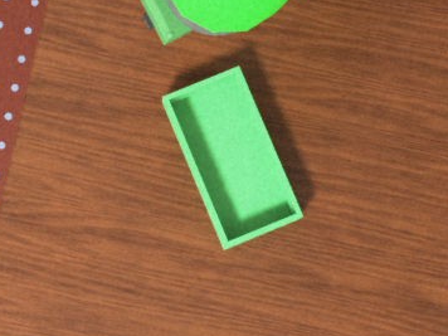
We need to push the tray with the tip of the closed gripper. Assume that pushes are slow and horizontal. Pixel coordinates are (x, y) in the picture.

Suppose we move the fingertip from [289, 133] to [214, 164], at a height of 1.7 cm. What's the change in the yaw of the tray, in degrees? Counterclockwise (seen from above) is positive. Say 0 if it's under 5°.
0
